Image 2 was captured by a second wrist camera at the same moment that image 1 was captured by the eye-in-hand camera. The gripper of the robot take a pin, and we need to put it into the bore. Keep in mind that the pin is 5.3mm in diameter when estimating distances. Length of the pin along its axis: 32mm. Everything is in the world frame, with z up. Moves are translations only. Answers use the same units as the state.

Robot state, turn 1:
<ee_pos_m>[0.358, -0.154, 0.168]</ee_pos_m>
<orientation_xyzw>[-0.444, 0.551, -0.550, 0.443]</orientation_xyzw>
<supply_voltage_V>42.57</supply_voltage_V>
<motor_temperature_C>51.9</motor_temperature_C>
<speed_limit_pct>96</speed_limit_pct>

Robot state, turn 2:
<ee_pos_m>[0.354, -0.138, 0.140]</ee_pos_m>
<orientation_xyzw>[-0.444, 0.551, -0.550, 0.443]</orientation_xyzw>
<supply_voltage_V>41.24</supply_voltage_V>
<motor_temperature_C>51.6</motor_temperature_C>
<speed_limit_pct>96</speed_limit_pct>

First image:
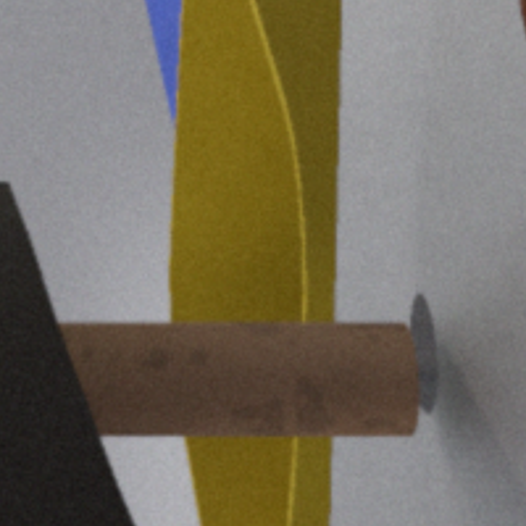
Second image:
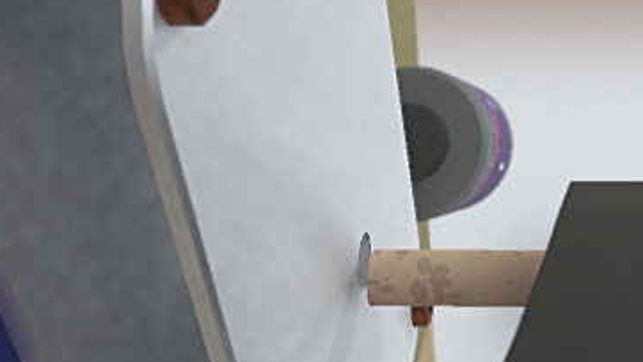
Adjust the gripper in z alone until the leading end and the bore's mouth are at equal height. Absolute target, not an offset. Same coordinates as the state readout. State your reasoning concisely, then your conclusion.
Now at [0.354, -0.138, 0.140]
Move by [0.000, 0.000, -0.001]
x: 0.354 + 0.000 = 0.354
y: -0.138 + 0.000 = -0.138
z: 0.140 - 0.001 = 0.139
=> [0.354, -0.138, 0.139]
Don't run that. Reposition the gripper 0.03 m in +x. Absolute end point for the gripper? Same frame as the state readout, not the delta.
[0.384, -0.138, 0.140]
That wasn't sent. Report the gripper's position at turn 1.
[0.358, -0.154, 0.168]
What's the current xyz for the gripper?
[0.354, -0.138, 0.140]
